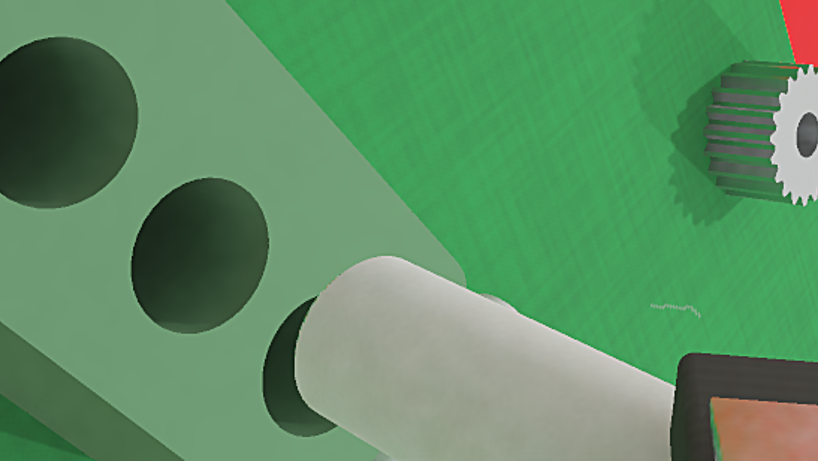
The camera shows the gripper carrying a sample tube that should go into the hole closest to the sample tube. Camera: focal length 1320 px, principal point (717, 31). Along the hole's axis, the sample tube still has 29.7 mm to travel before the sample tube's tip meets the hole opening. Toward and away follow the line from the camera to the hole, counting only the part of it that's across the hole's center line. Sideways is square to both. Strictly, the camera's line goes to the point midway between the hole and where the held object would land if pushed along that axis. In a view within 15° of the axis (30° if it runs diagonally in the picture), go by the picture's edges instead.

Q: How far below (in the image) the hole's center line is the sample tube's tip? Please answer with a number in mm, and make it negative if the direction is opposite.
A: 3.8

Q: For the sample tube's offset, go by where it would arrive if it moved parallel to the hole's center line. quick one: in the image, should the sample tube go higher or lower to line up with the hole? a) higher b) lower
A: a

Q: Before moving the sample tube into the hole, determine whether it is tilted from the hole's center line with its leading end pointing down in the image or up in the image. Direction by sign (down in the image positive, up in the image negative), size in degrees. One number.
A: -9.5

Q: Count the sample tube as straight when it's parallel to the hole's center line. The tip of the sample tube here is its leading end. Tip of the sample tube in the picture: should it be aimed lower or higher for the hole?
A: lower

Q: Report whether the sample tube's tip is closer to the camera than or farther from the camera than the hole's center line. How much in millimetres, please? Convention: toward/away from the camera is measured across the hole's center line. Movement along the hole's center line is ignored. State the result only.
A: closer, 2.6 mm

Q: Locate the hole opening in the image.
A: (203, 255)

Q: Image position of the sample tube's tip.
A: (358, 333)

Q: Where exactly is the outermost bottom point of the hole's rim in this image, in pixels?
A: (177, 332)

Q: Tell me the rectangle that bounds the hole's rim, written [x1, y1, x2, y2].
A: [131, 177, 268, 333]

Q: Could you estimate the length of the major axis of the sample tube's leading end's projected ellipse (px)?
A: 157 px

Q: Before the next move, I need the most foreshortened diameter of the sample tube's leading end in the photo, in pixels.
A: 104 px

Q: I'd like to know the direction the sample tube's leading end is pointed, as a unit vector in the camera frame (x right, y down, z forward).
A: [-0.80, -0.21, 0.57]

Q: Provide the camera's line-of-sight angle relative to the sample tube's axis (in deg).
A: 46.1°

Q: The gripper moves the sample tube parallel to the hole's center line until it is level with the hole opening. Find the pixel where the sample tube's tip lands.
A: (171, 284)

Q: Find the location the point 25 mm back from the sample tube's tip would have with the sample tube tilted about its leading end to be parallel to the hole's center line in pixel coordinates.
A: (560, 385)
